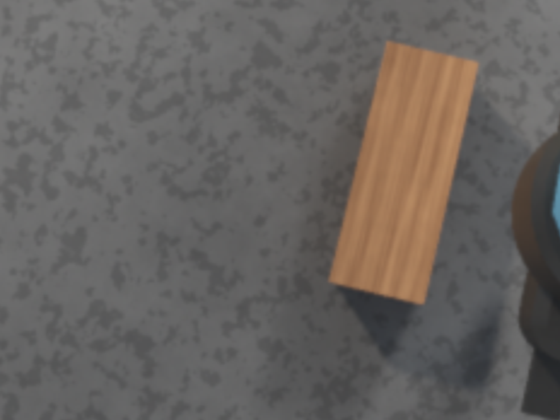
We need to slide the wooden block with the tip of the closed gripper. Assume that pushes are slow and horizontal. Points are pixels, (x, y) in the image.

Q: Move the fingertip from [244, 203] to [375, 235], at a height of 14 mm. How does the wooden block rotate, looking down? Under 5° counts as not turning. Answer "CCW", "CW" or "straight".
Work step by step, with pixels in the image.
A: In the image, it goes mostly right.
The center of mass is at [403, 175].
The push's line passes below the center of mass.
Pushing right, below the center of mass, turns it counterclockwise.
Answer: CCW
